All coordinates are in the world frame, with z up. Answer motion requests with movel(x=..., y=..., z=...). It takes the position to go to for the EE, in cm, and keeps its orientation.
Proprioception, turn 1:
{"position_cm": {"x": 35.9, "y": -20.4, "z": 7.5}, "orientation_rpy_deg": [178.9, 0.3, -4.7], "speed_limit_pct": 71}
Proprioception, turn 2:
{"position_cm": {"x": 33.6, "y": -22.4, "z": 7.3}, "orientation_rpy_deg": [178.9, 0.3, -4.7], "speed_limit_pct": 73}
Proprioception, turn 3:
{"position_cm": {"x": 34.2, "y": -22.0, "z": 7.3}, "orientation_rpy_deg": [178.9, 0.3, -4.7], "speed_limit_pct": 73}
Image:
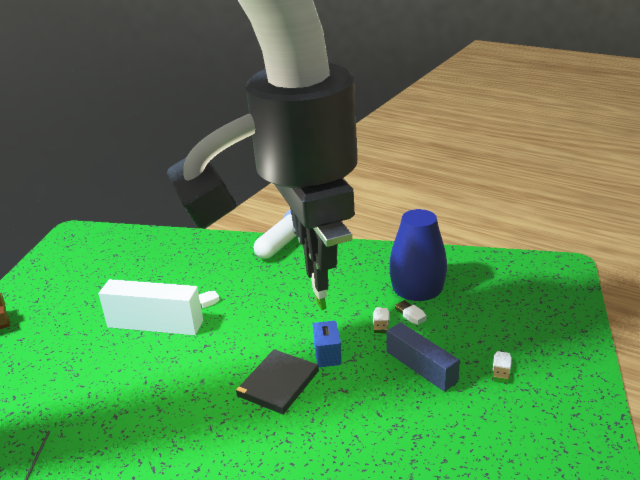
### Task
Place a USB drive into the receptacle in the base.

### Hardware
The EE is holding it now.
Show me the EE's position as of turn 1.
{"x": 35.9, "y": -20.4, "z": 7.5}
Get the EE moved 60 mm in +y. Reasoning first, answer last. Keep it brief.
Now at {"x": 34.2, "y": -22.0, "z": 7.3}
Move by {"x": 0.0, "y": 6.0, "z": 0.0}
x: 34.2 + 0.0 = 34.2
y: -22.0 + 6.0 = -16.0
z: 7.3 + 0.0 = 7.3
Answer: movel(x=34.2, y=-16.0, z=7.3)
